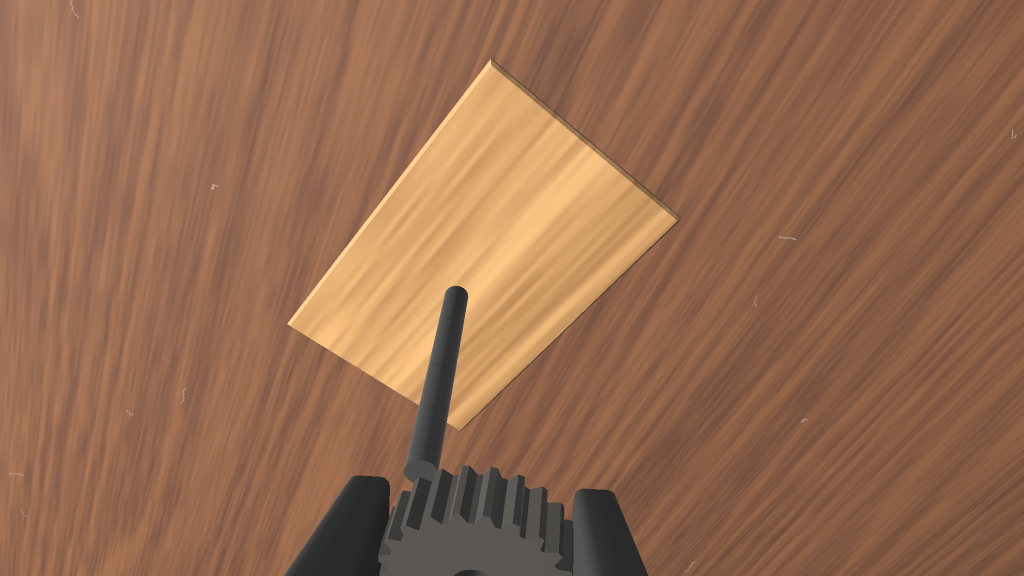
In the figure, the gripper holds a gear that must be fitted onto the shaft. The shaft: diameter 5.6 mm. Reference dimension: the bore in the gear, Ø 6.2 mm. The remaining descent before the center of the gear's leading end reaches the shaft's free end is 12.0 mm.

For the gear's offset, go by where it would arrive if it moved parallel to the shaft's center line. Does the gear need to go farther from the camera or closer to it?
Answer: Farther from the camera, by 2 mm.
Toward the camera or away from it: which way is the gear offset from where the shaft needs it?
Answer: Toward
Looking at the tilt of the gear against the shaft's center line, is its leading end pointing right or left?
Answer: right
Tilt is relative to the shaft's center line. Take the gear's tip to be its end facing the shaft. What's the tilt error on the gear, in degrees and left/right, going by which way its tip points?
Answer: 4° right
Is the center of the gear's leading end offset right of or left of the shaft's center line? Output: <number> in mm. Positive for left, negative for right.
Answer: -11
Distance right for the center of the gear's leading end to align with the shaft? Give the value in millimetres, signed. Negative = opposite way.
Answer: -11
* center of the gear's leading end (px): (482, 534)
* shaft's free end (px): (421, 472)
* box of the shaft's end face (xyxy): [404, 460, 437, 484]
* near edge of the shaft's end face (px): (422, 460)
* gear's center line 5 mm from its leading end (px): (477, 562)
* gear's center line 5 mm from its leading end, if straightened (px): (479, 563)
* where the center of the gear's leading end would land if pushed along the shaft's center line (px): (487, 473)
